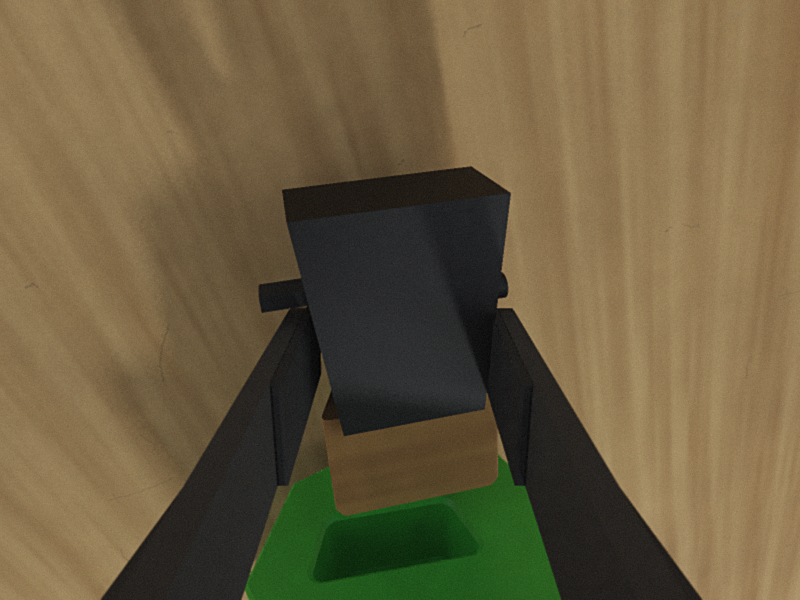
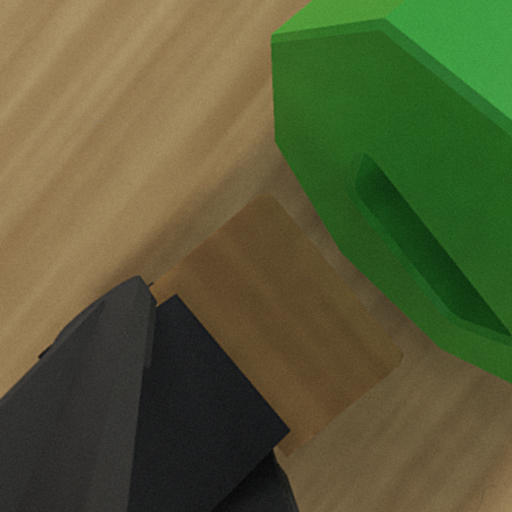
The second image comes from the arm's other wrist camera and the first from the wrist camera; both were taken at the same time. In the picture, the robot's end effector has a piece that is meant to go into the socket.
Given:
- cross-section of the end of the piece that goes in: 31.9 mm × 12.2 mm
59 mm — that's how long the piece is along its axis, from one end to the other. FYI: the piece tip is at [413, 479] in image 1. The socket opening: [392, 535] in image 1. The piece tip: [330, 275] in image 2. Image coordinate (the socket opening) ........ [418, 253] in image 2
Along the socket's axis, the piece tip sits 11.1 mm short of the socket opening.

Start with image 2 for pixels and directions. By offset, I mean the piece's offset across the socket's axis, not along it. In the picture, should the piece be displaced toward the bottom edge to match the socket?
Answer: Yes
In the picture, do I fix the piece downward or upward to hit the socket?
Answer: Fix it downward in the picture.
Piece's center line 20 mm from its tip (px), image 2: [227, 360]
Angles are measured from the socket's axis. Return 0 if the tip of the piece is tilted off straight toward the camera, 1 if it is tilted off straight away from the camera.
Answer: 0
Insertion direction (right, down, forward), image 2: [0.76, -0.65, 0.05]
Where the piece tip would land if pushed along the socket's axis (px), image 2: [385, 228]
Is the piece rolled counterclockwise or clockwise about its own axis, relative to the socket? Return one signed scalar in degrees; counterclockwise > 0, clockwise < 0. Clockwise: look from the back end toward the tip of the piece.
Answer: 3
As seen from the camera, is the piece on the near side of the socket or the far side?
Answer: far
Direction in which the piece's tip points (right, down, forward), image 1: [0.07, 0.90, 0.43]
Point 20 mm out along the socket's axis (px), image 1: [386, 467]
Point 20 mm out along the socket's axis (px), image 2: [315, 342]
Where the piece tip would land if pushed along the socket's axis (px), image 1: [415, 515]
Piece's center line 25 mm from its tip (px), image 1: [404, 373]
